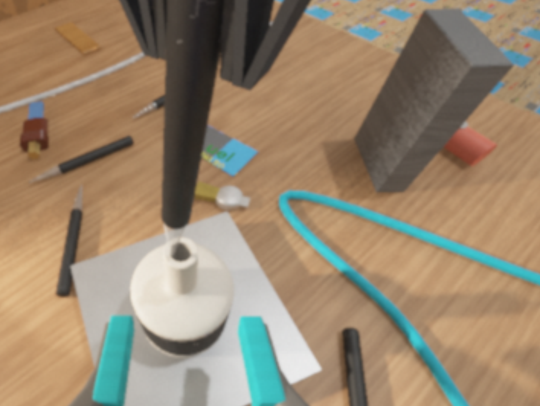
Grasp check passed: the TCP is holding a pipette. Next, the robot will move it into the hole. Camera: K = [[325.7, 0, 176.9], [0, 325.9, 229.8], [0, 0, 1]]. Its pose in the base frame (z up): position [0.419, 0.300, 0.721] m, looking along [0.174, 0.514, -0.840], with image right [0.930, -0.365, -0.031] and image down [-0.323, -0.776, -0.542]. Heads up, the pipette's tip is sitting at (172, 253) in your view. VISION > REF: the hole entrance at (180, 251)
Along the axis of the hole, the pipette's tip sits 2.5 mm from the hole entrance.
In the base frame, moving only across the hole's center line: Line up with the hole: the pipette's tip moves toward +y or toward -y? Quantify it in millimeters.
0.7 mm +y
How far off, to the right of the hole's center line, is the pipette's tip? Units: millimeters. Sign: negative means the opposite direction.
-2.9
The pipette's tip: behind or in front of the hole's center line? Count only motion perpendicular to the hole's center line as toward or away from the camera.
In front
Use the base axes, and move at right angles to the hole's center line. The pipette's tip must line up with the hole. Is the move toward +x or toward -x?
+x
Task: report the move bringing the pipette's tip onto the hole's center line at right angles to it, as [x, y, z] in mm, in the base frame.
[3.3, 0.7, 0.0]
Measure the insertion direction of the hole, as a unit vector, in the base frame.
[0.00, 0.00, -1.00]
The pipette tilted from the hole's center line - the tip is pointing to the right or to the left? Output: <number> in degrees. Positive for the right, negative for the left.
-5
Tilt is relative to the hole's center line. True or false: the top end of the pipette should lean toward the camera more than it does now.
False
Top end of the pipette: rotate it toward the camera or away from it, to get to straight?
Away
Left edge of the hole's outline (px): (169, 252)
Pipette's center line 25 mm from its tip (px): (176, 213)
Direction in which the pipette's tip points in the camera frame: [-0.06, 0.48, 0.87]
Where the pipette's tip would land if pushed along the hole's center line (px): (172, 256)
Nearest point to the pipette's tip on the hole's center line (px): (180, 248)
